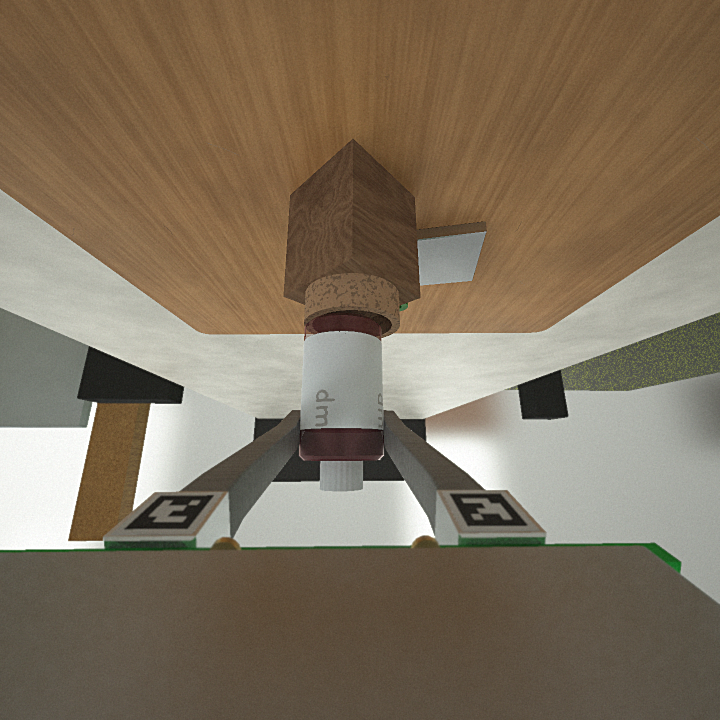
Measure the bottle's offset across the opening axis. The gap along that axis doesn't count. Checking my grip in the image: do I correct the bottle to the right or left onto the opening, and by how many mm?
Right, 4 mm
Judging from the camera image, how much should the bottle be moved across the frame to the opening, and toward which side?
4 mm toward the right
